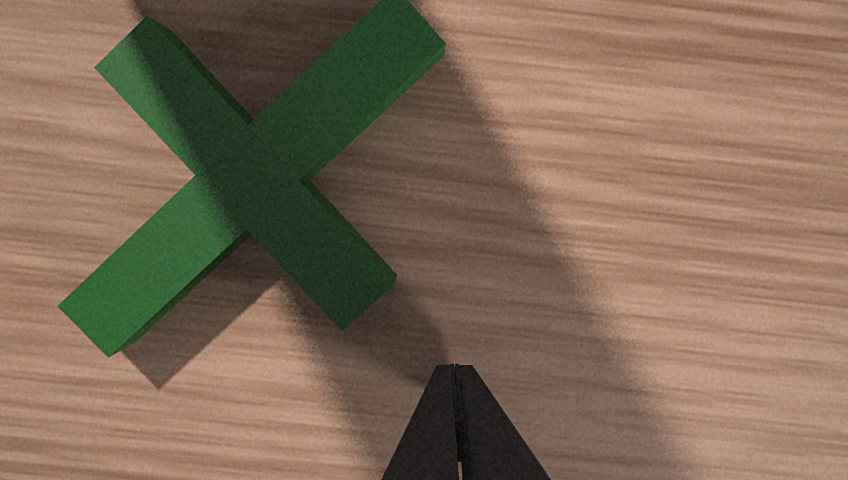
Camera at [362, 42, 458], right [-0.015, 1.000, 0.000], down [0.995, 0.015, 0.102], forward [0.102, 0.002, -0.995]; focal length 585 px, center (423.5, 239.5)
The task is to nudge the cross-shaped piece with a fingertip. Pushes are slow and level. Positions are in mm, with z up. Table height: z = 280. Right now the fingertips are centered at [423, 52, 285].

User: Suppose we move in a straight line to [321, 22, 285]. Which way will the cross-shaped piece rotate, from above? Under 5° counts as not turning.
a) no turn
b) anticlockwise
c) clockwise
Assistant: b

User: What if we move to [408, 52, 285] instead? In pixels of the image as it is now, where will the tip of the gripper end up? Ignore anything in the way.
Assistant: [454, 335]

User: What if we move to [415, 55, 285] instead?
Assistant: [465, 356]
